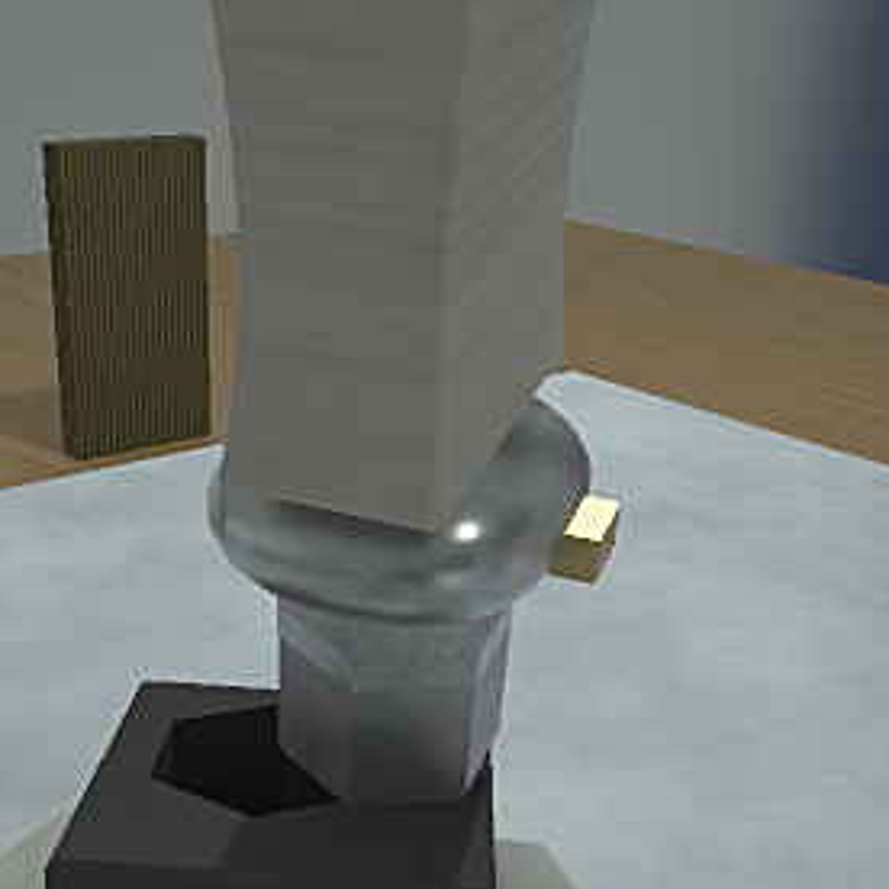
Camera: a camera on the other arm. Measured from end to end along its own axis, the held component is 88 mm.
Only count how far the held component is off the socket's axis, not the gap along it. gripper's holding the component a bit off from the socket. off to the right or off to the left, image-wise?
to the right
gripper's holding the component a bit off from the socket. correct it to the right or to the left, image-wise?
to the left
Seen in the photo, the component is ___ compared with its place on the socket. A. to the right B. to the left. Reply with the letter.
A
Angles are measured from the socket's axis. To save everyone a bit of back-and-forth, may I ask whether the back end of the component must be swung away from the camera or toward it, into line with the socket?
Away
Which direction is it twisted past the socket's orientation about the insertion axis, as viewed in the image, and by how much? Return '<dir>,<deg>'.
clockwise,17
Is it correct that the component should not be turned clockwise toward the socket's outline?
Yes
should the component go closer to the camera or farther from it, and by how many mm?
farther from the camera, 1.0 mm
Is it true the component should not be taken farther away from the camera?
No
